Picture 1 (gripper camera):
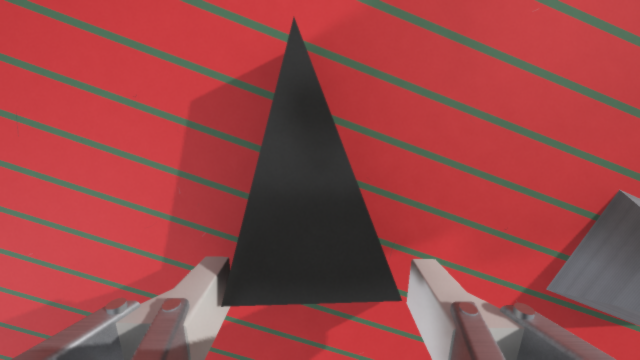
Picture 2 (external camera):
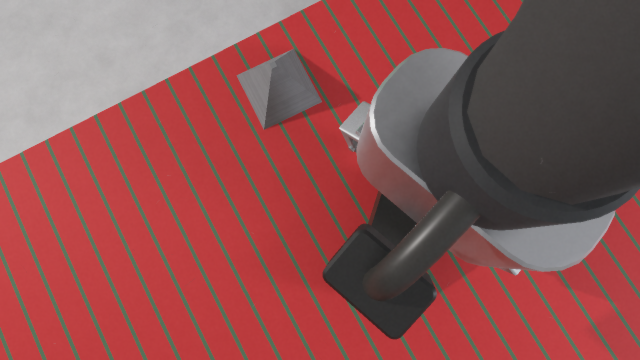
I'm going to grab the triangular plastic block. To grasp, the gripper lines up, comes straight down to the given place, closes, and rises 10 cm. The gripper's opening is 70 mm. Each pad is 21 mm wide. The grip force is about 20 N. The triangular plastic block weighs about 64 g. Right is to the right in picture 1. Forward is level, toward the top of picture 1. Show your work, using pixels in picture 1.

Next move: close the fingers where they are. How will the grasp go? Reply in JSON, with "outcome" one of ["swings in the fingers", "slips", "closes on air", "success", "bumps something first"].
Open fingertips: (231, 280) and (408, 282)
Their height above the table: 12 mm
Way in: clear.
The fingers overlap it by 16 mm from their tips.
Width at the pads: 60 mm
Once gripped, the pads press on it head-on.
Weight: about 64 g
Center of mass: (308, 208), 27 mm horizontally from the middle of where it's gripped
The pads can hold that.
Answer: {"outcome": "success"}
